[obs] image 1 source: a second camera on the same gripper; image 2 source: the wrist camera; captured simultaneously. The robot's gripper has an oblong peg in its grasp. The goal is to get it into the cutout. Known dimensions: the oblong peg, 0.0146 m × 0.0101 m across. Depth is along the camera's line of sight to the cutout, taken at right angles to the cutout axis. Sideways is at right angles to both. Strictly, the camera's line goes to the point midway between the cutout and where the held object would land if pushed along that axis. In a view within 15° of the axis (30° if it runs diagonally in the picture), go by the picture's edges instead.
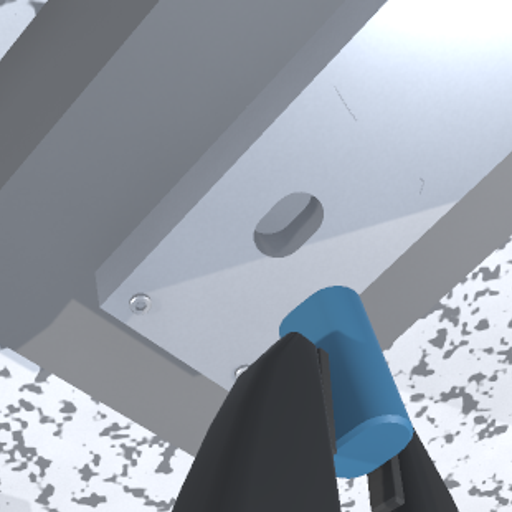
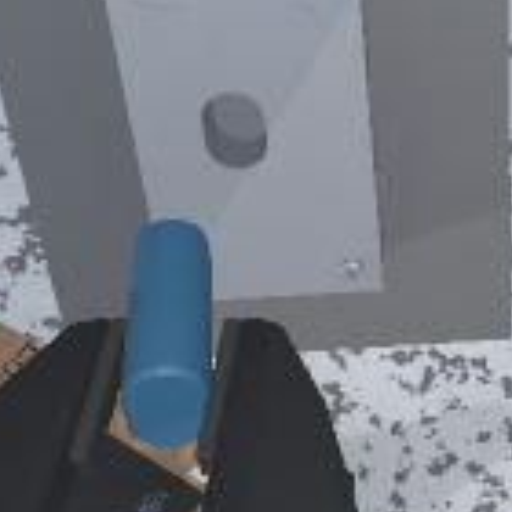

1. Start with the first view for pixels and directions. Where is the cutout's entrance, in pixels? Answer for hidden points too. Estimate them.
[288, 225]

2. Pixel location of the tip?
[318, 315]

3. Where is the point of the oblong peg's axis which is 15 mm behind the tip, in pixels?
[343, 382]

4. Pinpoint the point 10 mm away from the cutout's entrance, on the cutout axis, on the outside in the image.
[300, 252]

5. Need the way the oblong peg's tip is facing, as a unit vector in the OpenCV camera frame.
[-0.20, -0.73, 0.65]

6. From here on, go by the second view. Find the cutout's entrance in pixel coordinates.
[234, 131]

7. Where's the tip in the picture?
[173, 255]

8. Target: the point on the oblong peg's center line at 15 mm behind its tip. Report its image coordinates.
[170, 332]

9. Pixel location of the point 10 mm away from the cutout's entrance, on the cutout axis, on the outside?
[226, 162]

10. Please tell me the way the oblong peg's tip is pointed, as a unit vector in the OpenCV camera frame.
[-0.22, -0.58, 0.79]

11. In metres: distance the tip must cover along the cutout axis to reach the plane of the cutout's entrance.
0.0346 m

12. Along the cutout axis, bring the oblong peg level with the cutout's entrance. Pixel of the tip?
[210, 132]

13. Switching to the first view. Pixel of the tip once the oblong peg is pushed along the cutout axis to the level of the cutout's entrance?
[274, 213]

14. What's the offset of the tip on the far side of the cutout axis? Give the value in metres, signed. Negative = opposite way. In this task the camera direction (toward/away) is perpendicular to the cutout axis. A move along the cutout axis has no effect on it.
-0.0037

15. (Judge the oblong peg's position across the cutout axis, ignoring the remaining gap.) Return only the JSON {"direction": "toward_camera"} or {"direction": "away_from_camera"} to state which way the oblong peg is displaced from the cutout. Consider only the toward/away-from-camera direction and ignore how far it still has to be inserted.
{"direction": "toward_camera"}

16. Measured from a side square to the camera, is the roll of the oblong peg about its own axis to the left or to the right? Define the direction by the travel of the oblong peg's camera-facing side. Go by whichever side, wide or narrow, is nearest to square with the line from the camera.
Left

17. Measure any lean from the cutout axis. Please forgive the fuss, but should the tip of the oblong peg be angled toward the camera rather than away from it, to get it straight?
No

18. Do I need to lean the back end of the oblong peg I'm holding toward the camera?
Yes.

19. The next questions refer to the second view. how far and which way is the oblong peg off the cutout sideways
3.8 mm left

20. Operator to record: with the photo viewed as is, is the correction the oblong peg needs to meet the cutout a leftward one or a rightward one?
Rightward
